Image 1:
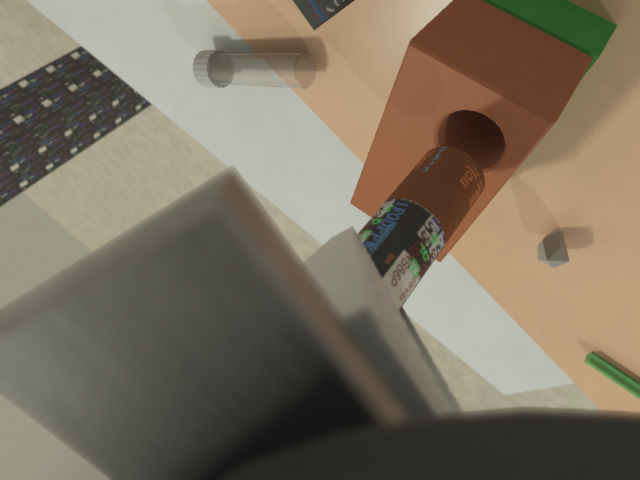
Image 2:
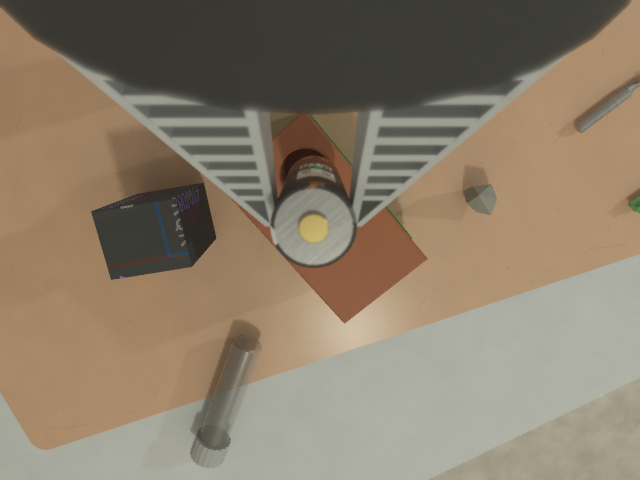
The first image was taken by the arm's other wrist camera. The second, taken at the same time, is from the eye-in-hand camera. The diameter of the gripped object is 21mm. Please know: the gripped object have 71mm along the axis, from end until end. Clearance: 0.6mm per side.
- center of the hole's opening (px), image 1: [468, 142]
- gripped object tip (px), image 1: [452, 174]
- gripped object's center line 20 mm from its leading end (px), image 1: [421, 214]
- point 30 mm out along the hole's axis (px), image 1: [426, 200]
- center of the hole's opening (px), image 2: [305, 175]
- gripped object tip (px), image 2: [313, 182]
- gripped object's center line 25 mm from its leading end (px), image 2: [313, 194]
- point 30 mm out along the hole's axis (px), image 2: [304, 184]
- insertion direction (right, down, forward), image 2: [0.00, -0.25, 0.97]
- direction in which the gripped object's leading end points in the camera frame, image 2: [0.00, -0.28, 0.96]
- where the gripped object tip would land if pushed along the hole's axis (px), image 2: [313, 179]
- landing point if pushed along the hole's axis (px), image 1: [468, 152]
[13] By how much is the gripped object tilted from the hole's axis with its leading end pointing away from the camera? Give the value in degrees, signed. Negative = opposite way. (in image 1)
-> -1
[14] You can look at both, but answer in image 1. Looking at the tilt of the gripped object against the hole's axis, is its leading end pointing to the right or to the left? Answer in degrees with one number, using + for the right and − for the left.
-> 1
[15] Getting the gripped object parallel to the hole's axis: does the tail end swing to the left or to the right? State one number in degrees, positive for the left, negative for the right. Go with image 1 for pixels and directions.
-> -1
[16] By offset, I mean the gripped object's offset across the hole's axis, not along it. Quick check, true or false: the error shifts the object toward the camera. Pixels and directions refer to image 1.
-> False
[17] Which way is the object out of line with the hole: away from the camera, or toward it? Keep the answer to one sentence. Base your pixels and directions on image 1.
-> It is out of line away from the camera.
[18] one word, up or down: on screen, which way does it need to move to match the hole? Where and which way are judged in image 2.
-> up
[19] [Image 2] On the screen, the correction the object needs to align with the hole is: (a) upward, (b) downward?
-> (a) upward
